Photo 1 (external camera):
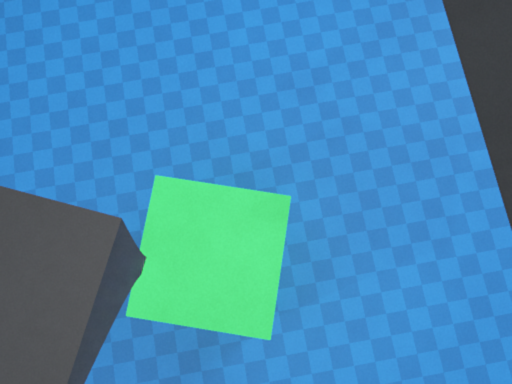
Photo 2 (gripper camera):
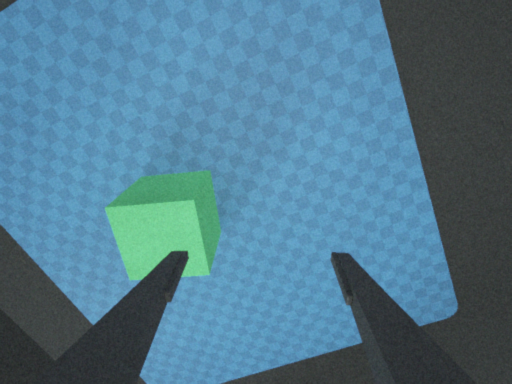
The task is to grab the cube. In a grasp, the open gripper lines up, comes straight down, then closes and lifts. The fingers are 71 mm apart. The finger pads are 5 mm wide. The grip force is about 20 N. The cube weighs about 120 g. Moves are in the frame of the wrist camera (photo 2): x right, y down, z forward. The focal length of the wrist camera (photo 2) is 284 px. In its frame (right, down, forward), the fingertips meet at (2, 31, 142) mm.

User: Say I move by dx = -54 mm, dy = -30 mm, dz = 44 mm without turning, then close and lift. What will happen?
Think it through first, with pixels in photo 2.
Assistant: Open fingertips: (122, 193) and (230, 194)
Their height above the table: 23 mm
Way in: clear.
The fingers overlap it by 28 mm from their tips.
Width at the pads: 51 mm
Once gripped, the pads press on it head-on.
Weight: about 120 g
Center of mass: (172, 221), 20 mm horizontally from the middle of where it's gripped
The pads can hold that.
Answer: It's held firmly, and lifts cleanly.

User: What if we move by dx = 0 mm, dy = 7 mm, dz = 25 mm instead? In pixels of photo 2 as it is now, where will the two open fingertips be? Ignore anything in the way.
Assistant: (198, 256) and (319, 257)

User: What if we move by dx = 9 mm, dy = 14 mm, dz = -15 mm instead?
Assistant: (201, 293) and (360, 295)

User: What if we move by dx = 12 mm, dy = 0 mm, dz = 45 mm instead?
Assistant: (222, 239) and (330, 240)

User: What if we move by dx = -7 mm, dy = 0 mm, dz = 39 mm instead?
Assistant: (191, 240) and (303, 242)
